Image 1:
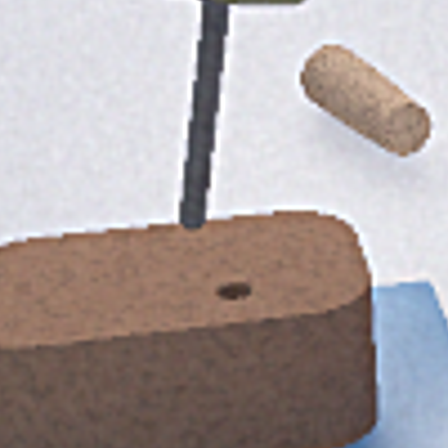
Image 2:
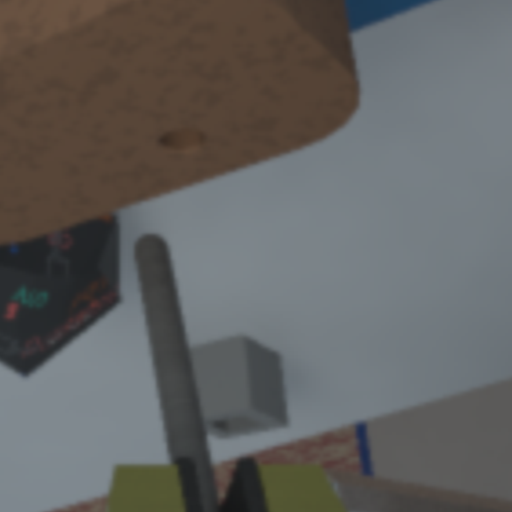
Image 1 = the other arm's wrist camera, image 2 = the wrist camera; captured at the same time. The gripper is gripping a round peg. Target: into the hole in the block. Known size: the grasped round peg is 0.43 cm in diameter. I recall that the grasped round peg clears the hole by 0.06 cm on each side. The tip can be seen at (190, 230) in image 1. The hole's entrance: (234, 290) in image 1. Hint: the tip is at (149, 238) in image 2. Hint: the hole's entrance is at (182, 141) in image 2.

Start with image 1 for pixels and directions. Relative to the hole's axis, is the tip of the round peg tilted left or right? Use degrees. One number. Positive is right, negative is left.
-12

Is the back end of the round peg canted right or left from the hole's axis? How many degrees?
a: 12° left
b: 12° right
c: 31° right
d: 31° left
b

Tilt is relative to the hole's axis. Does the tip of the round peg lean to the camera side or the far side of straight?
It leans to the camera side, by 12°.

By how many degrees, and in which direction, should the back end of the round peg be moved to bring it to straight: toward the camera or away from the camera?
12°, toward the camera
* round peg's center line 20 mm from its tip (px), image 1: (205, 103)
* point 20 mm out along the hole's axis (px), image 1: (223, 175)
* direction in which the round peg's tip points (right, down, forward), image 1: [-0.15, 0.96, 0.24]
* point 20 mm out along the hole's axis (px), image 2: (196, 291)
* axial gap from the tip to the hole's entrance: 11 mm
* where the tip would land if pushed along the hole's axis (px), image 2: (143, 156)
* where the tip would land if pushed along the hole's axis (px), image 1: (197, 295)

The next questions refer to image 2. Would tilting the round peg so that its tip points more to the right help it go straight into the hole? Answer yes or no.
yes

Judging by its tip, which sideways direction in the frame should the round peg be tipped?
Right
